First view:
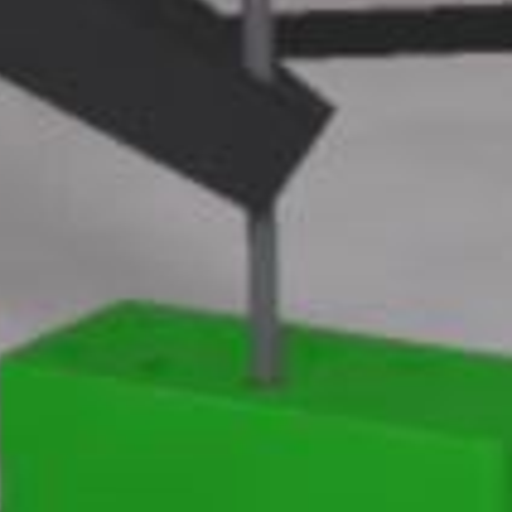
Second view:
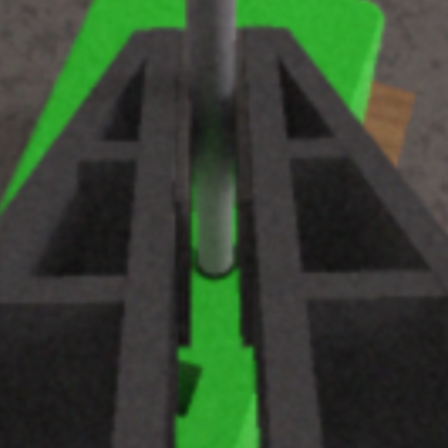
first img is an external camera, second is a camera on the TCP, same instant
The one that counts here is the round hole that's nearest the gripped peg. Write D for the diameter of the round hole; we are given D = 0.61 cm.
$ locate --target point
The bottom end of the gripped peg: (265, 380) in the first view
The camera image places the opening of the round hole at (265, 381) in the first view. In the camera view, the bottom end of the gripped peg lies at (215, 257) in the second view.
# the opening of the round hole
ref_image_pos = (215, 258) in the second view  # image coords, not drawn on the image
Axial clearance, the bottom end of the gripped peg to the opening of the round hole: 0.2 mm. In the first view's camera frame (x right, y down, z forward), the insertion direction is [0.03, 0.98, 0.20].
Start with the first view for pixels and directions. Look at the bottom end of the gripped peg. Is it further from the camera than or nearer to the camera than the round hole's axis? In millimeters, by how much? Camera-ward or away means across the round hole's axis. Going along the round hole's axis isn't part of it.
0 mm

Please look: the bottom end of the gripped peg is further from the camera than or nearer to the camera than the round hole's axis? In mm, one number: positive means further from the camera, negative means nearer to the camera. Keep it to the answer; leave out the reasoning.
0
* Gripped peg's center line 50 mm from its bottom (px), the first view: (257, 47)
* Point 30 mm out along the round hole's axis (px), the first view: (261, 183)
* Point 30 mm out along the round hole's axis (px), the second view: (213, 156)
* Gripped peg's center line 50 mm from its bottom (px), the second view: (211, 64)
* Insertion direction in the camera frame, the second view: [-0.01, 0.45, 0.89]
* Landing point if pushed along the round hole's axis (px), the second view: (215, 258)
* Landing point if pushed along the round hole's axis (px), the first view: (265, 381)
